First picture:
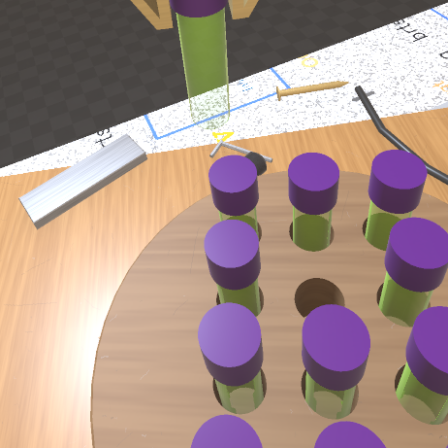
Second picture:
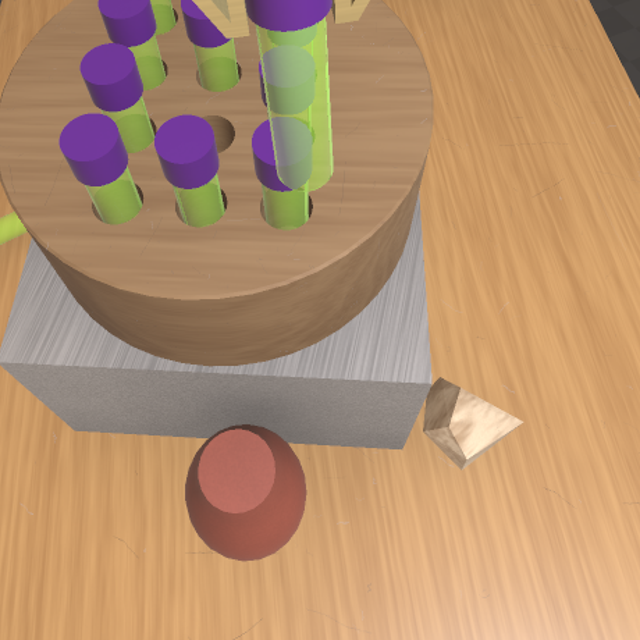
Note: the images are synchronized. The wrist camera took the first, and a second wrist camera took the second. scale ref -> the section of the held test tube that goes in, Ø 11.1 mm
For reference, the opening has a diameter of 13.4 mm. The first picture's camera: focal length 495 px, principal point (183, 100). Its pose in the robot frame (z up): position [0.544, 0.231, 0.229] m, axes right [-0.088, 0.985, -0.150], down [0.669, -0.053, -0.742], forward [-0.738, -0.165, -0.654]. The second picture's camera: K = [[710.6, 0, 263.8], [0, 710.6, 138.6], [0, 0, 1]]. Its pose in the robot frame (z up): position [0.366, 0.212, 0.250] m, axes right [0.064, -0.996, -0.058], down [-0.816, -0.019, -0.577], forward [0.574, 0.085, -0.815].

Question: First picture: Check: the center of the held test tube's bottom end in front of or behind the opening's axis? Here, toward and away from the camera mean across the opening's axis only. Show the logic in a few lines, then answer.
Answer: The first picture: tip at (210, 115), opening at (319, 300)
The second picture: tip at (305, 171), opening at (210, 134)
Let g be the gap along the axis, d the offset away from the first picture's camera, and s the offset to the right in the first picture
s ≈ -26.3 mm
In the first picture it looks 44.0 mm out along the axis: 0.45 g + 0.88 d + 0.17 s = 44.0
In the second picture it looks -10.8 mm out along the axis: 0.59 g - 0.78 d + 0.2 s = -10.8
Solving: g = 37.8 mm, d = 35.7 mm
Answer: behind
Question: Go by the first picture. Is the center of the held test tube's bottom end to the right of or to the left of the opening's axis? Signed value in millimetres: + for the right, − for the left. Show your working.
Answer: Tip at (210, 115), opening at (319, 300)
Gap along the axis ≈ 37.9 mm
Pushed straight in, it lands at (223, 197)
Its miss has a component of 87.4 px to the left
Scale that way ≈ 3.32 px/mm
Offset = 87.4 / 3.32 = 26.3 mm
Answer: -26.3
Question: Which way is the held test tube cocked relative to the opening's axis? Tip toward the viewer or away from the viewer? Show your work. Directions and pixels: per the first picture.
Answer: If it were straight, the held test tube would be seen about 47° from end-on
It's seen about 40° from end-on
Its rear end leans 47 - 40 = 7° toward the viewer, so its tip points away from the viewer
Answer: away
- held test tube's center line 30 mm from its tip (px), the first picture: (202, 35)
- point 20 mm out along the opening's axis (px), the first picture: (321, 262)
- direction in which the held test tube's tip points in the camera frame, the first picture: [0.10, 0.66, 0.74]
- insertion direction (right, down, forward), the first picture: [0.15, 0.74, 0.65]
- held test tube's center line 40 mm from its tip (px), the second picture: (289, 8)
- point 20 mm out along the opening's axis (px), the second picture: (200, 88)
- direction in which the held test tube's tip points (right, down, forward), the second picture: [0.10, 0.66, 0.74]
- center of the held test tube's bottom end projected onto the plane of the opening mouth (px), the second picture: (307, 256)
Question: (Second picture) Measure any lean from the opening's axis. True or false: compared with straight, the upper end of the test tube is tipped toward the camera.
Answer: False
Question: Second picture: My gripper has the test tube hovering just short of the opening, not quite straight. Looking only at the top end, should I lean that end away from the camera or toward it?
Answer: Toward the camera.
